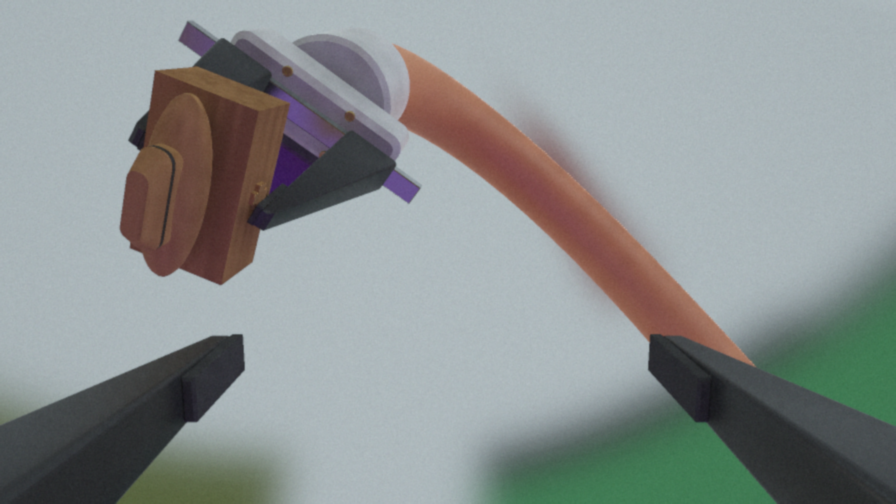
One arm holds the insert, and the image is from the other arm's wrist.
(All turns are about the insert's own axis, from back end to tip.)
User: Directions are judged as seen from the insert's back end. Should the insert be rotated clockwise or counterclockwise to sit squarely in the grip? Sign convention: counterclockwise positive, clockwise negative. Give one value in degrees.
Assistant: +17
